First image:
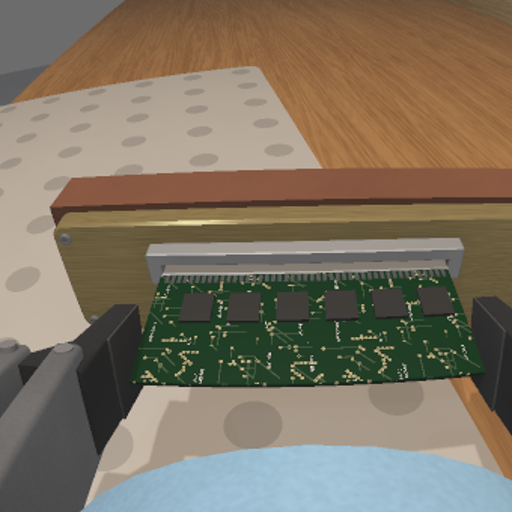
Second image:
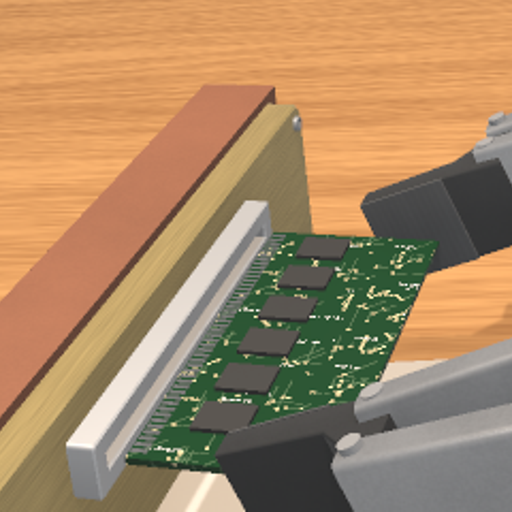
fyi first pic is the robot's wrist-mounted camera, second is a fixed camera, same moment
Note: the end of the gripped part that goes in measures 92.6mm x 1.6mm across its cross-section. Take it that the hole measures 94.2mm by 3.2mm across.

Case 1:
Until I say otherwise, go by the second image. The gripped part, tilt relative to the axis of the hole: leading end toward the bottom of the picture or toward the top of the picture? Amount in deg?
0°
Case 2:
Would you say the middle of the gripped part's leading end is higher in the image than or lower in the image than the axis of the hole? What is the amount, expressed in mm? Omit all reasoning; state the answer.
0 mm
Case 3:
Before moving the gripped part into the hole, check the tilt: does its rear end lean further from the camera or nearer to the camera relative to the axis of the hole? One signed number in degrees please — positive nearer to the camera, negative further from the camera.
0
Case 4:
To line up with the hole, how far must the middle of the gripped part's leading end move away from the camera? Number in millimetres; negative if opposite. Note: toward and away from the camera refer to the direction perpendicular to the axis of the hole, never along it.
0
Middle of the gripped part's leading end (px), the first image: [304, 274]
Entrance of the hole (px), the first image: [305, 268]
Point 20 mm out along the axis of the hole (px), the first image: [306, 312]
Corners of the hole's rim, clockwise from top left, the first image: [163, 266], [446, 260], [445, 268], [165, 273]
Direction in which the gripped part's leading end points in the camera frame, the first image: [-0.03, -0.56, 0.83]
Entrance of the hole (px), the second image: [196, 331]
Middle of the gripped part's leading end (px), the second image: [208, 333]
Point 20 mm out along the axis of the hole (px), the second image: [279, 337]
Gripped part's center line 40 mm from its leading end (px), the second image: [378, 346]
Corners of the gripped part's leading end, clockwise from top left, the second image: [270, 236], [271, 241], [129, 457], [128, 450]
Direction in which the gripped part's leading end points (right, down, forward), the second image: [-0.96, -0.01, 0.26]
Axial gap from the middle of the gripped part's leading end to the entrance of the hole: 3 mm
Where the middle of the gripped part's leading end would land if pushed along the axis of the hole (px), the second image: [196, 332]
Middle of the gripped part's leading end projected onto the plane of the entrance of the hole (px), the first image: [304, 268]
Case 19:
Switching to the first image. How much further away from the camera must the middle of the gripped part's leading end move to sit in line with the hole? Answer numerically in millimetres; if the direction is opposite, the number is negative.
0
